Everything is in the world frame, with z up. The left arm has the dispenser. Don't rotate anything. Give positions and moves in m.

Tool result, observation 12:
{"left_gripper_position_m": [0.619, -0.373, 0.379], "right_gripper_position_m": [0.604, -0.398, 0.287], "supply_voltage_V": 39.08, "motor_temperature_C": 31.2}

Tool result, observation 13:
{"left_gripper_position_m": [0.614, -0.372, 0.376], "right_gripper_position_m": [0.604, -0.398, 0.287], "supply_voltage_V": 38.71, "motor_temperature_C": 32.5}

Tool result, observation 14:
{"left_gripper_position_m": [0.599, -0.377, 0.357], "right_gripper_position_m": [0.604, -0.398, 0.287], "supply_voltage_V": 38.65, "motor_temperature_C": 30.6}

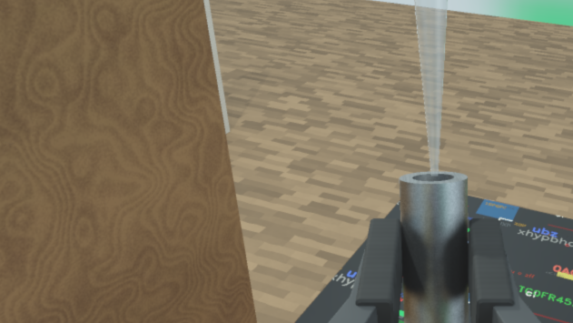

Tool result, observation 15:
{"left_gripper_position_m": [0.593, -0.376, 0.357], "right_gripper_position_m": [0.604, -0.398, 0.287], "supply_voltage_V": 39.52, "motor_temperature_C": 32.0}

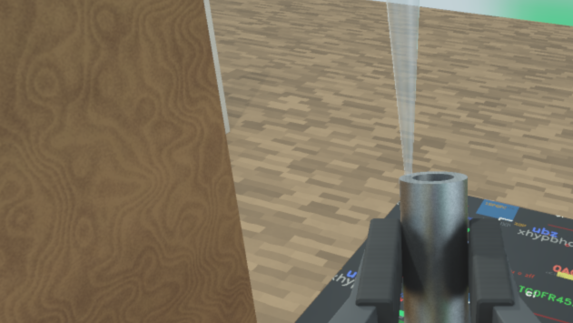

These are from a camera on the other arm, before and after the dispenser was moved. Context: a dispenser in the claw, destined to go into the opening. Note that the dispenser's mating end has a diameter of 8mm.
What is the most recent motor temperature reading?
32.0 C
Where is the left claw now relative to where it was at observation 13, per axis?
[-0.021, -0.004, -0.019]
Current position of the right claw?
[0.604, -0.398, 0.287]
